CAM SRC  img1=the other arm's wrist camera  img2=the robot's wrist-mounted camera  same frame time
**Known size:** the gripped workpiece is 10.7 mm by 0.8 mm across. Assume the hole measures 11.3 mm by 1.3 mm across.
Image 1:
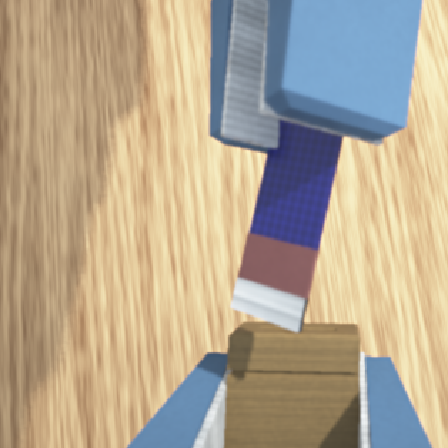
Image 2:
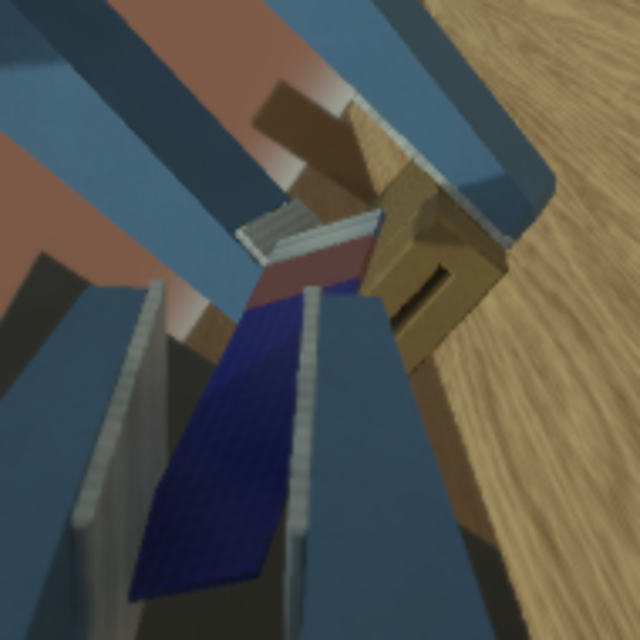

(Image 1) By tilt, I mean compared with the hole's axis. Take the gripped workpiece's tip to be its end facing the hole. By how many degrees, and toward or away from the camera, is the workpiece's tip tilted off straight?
2 degrees, away from the camera.
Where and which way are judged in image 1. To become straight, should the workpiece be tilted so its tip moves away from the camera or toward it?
It should be tilted so its tip moves toward the camera.
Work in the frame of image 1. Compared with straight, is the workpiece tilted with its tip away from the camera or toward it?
It's tilted with its tip away from the camera.
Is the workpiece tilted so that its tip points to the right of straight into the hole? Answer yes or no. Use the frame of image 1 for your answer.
no
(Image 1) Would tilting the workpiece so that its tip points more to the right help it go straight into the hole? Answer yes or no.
yes
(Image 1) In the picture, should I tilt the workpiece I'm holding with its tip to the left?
No
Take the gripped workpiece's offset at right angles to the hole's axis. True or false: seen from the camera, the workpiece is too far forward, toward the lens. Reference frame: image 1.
True
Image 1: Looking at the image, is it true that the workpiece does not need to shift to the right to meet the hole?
No
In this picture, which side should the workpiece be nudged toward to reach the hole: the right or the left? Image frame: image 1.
It should be nudged toward the right.
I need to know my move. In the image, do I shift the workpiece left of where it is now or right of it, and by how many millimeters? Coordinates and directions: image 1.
Right of it, 4.5 mm
